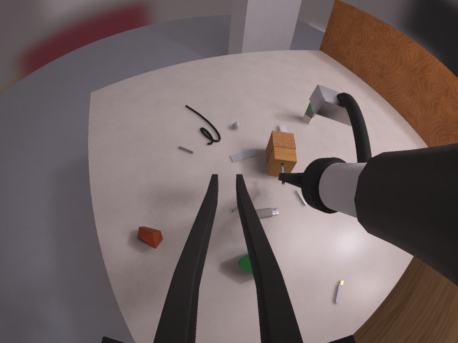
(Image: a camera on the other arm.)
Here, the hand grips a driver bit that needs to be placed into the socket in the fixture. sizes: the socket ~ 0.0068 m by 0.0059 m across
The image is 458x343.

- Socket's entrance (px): (282, 164)
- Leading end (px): (282, 167)
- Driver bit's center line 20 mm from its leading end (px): (282, 177)
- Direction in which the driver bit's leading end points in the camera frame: [0.08, -0.83, 0.55]
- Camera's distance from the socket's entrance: 34.8 cm
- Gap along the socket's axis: 7.3 mm
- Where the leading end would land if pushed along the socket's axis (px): (281, 163)

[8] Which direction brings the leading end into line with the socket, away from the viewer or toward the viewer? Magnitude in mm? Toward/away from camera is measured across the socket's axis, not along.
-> Hard to tell from this view: somewhere between 9.0 mm toward and 4.0 mm away. I'd look again from closer, or from another side.

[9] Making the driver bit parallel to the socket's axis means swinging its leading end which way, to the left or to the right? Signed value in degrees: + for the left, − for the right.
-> 0

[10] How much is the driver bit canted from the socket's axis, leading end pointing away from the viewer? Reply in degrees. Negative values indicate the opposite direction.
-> 0
